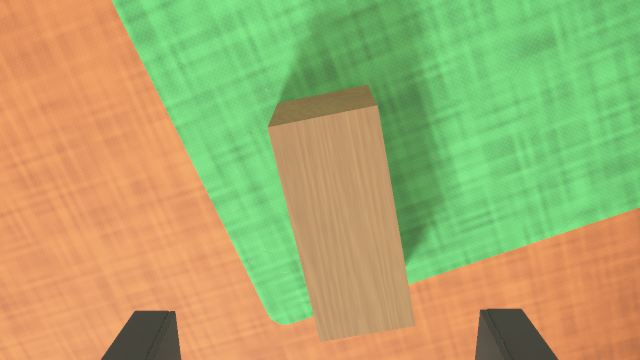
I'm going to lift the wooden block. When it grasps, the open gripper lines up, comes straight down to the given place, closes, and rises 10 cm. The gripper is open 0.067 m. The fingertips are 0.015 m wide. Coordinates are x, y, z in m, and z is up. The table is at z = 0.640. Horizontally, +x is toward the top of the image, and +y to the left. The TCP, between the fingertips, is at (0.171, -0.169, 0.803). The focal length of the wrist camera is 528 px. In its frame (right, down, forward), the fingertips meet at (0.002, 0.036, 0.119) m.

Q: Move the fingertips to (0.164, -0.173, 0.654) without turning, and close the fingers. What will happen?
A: It's held firmly, and lifts cleanly.

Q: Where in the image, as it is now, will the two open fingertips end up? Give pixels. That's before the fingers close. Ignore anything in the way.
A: (264, 165) and (399, 164)

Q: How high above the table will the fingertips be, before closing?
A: 0.014 m

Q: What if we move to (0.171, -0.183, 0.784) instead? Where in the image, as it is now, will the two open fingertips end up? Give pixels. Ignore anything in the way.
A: (251, 293) and (509, 292)
